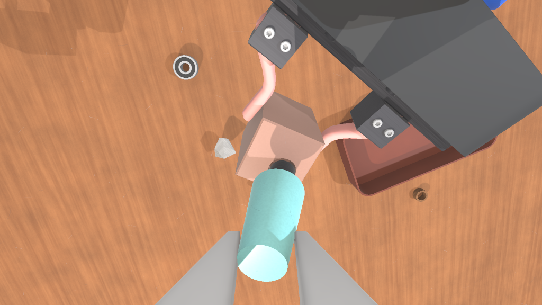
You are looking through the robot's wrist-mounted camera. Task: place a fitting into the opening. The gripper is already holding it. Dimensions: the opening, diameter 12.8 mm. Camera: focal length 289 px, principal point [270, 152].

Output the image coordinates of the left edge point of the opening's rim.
[268, 171]

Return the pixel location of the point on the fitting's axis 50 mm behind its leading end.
[263, 256]

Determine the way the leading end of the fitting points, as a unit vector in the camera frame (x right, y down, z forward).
[0.15, -0.47, 0.87]

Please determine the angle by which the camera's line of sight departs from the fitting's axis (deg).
32.3°

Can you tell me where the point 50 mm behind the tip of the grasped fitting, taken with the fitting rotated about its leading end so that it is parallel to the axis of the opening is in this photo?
[289, 258]

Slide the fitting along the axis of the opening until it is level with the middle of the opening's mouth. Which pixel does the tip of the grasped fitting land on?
[282, 169]

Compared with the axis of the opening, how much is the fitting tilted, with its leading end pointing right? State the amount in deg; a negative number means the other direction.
9.0

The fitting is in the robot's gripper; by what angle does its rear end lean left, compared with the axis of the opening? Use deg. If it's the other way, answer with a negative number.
9.0

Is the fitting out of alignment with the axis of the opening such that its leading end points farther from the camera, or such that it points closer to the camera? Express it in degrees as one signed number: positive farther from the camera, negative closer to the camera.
1.1

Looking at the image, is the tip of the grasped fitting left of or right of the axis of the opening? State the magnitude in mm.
0 mm

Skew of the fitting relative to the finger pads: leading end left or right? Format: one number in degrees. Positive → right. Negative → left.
9.1
